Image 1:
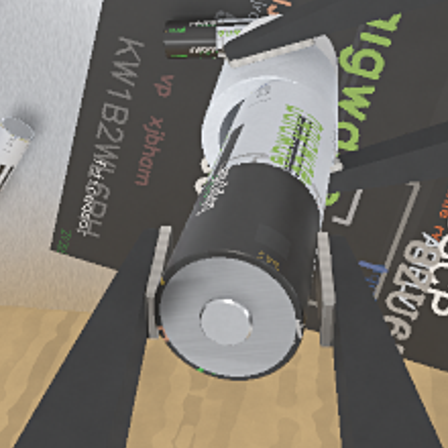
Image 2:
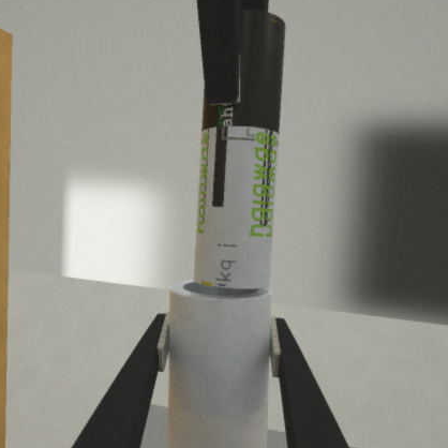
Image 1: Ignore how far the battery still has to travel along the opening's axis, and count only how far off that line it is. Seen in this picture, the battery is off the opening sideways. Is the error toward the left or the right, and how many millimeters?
Toward the right, 3.1 mm
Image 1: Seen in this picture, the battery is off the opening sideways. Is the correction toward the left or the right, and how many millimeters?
Toward the left, 3.1 mm
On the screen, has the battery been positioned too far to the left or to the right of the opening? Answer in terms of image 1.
It has been positioned too far to the right.
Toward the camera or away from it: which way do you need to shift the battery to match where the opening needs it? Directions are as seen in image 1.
Away
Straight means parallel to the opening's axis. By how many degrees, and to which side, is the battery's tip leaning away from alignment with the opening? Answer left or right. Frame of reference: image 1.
3.8 degrees, right
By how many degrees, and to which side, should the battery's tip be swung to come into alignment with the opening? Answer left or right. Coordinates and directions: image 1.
3.8 degrees, left
